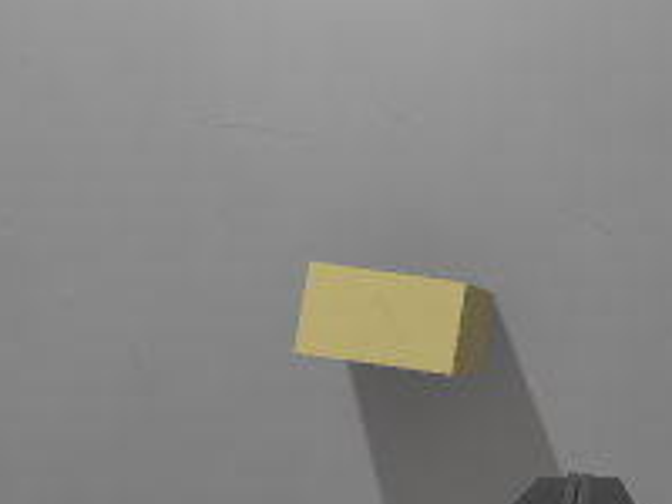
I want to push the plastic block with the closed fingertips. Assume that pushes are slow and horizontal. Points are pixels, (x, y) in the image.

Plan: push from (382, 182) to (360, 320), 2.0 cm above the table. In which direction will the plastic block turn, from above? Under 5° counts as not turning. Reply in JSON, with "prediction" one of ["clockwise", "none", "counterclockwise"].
{"prediction": "counterclockwise"}
